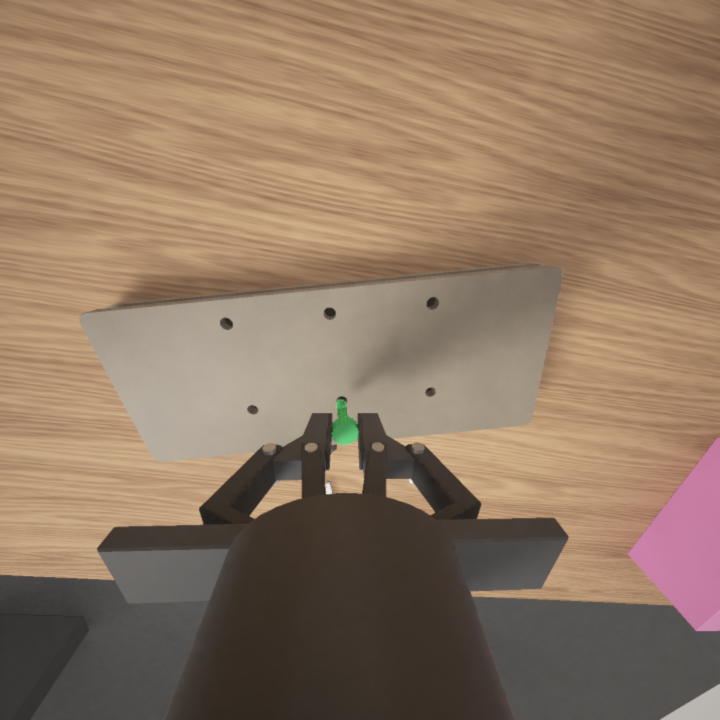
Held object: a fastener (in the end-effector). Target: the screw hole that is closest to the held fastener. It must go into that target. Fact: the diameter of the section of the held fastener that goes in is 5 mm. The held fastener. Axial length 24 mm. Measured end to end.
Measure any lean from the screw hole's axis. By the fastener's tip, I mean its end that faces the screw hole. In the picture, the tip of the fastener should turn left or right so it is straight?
right

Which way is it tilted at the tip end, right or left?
left

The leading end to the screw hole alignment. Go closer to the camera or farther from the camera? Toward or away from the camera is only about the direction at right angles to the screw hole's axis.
Farther

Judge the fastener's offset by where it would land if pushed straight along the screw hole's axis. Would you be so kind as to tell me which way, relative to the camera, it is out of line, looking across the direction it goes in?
Toward the camera
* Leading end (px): (341, 403)
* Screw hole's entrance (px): (341, 400)
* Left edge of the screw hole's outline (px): (336, 400)
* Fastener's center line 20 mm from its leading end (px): (344, 427)
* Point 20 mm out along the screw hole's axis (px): (341, 423)
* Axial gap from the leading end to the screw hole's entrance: 7.3 mm
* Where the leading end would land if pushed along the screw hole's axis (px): (341, 395)
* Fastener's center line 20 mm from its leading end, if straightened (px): (340, 428)
